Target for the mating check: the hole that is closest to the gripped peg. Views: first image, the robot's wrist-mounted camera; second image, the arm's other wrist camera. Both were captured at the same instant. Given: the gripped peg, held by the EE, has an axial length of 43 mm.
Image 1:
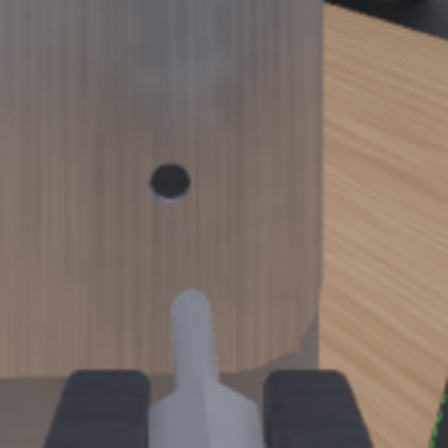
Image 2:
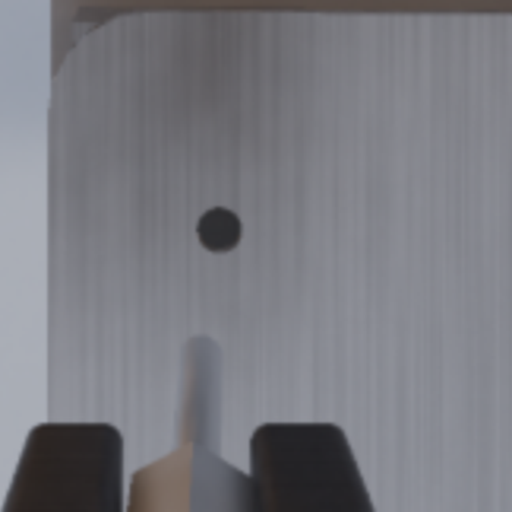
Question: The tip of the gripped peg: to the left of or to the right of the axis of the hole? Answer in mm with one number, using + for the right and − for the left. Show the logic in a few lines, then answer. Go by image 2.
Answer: Tip at (201, 352), hole at (219, 230)
Gap along the axis ≈ 32.5 mm
Pushed straight in, it lands at (202, 222)
Its miss has a component of 17.2 px to the left
Scale that way ≈ 6.56 px/mm
Offset = 17.2 / 6.56 = 2.6 mm
Final answer: -2.6
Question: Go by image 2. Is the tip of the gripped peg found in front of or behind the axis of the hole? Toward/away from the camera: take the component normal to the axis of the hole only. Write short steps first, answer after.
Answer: Image 2: tip at (201, 352), hole at (219, 230)
Image 1: tip at (190, 305), hole at (170, 183)
Let g be the gap along the axis, d the offset away from image 2's camera, and s the offset to the right in image 2
s ≈ -2.6 mm
In image 2 it looks 13.0 mm out along the axis: 0.43 g + 0.9 d + 0.02 s = 13.0
In image 1 it looks 15.0 mm out along the axis: 0.43 g - 0.9 d + 0.01 s = 15.0
Solving: g = 32.6 mm, d = -1.1 mm
Final answer: in front
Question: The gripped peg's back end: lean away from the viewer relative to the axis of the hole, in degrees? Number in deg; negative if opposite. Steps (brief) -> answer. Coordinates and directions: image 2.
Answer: Tip at (201, 352)
20 mm back along its center line: (194, 480)
If it were straight, that would be at (201, 476)
The difference has a component of 4.4 px away from the viewer
At about 10.22 px/mm, that's 4.4 / 10.22 = 0.4 mm
Its back end leans asin(0.4 / 20) = 1° that way, so its tip points toward the viewer
Final answer: 1
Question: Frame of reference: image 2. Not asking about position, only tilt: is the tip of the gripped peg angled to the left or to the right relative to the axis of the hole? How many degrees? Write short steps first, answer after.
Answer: Tip at (201, 352)
20 mm back along its center line: (194, 480)
If it were straight, that would be at (201, 476)
The difference has a component of 6.4 px to the left
At about 10.11 px/mm, that's 6.4 / 10.11 = 0.6 mm
Its back end leans asin(0.6 / 20) = 2° that way, so its tip points to the right
Final answer: right, 2 degrees
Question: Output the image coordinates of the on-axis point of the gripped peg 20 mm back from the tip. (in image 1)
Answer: (200, 412)
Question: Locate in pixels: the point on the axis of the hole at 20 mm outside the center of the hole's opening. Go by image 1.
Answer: (170, 247)
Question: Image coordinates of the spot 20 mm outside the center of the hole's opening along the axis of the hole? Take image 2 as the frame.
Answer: (221, 304)
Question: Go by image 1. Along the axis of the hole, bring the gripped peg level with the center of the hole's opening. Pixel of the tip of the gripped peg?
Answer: (185, 189)
